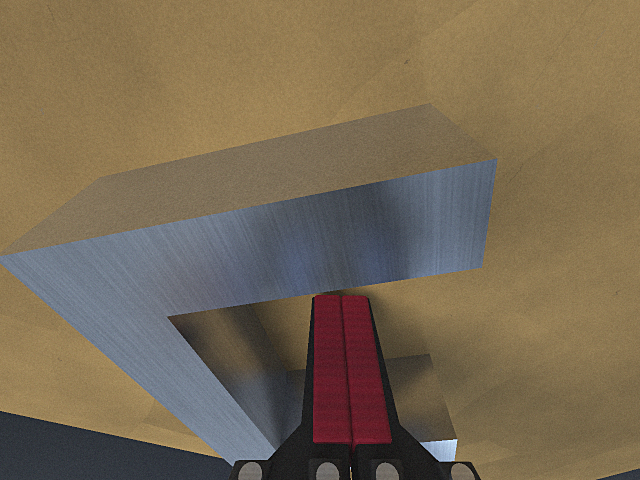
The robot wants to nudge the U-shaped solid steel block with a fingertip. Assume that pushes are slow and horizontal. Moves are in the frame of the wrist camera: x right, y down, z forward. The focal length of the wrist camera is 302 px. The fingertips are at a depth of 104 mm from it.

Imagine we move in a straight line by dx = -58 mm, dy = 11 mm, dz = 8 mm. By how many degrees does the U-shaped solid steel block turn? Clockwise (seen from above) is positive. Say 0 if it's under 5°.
0

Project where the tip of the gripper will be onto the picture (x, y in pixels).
(183, 336)

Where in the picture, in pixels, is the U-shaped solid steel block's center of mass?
(279, 349)

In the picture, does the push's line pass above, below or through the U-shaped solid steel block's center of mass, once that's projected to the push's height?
Through it

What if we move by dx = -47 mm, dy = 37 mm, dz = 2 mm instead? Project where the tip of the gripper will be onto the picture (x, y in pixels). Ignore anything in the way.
(206, 412)

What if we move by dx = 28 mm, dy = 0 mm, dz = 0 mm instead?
(420, 312)

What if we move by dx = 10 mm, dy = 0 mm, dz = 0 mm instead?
(366, 311)

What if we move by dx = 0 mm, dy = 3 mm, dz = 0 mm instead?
(339, 320)
